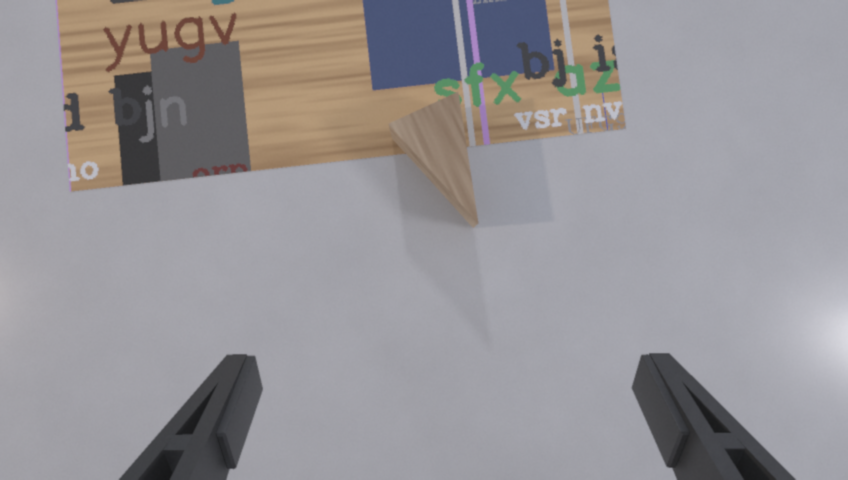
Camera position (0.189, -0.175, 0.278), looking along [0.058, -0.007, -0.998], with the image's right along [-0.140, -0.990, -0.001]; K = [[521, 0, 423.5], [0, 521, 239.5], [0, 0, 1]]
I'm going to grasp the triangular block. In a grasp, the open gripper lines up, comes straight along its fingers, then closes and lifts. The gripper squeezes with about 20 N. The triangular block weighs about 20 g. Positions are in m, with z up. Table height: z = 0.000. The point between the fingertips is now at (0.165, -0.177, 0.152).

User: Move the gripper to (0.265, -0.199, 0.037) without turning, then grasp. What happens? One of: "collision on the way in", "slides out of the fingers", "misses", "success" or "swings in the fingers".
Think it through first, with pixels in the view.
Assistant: Open fingertips: (357, 104) and (548, 104)
Their height above the table: 0.037 m
Way in: clear.
Between the pads: nothing. They close 0.007 m short of it.
Answer: misses

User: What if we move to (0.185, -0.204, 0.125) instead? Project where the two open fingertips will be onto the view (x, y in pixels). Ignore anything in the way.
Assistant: (370, 273) and (676, 272)

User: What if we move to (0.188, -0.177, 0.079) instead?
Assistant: (312, 272) and (548, 272)

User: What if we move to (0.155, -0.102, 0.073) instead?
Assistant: (135, 383) and (367, 383)

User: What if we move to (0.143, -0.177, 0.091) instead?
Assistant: (321, 399) and (576, 398)

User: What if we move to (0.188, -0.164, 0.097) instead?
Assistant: (265, 280) and (524, 279)
